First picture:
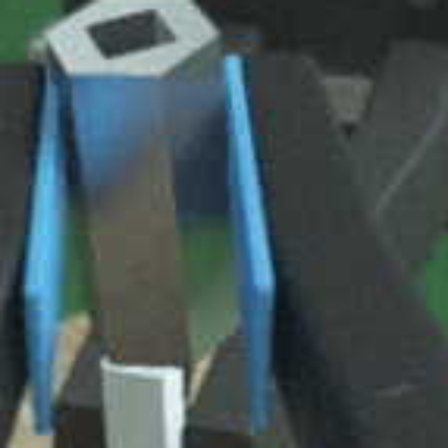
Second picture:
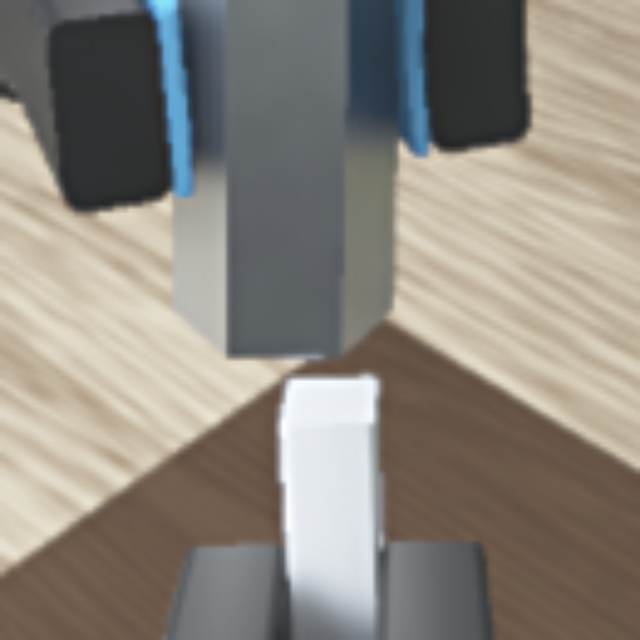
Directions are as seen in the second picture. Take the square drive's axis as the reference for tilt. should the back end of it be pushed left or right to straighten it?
left
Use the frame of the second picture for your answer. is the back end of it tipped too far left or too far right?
right
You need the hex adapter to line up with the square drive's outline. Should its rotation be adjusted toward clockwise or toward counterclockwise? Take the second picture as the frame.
It should be adjusted toward clockwise.
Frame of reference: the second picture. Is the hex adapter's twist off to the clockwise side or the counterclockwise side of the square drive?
counterclockwise
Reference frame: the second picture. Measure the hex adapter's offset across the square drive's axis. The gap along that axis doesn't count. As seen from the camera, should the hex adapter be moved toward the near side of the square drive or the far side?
near
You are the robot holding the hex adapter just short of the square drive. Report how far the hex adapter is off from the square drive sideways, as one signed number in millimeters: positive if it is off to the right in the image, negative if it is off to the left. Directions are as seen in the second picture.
-2.9 mm
